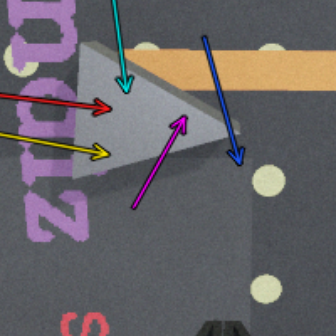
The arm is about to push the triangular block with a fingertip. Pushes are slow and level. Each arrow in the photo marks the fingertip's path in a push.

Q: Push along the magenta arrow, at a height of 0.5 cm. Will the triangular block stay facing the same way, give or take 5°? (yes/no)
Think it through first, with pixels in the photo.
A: The push goes from (133, 207) to (184, 117).
In the photo, it goes mostly up.
The center of mass is at (136, 114).
The push's line passes right of the center of mass.
Pushing up, right of the center of mass, turns it counterclockwise.
Answer: no
